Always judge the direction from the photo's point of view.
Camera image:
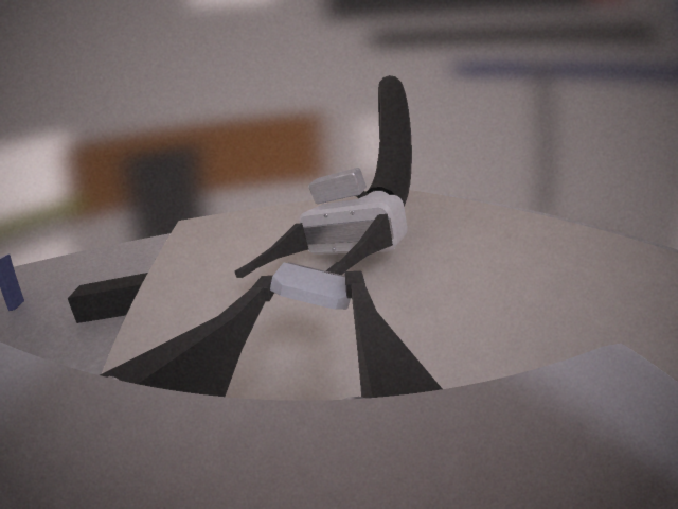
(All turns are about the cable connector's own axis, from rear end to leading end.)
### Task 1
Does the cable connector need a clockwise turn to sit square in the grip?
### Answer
no
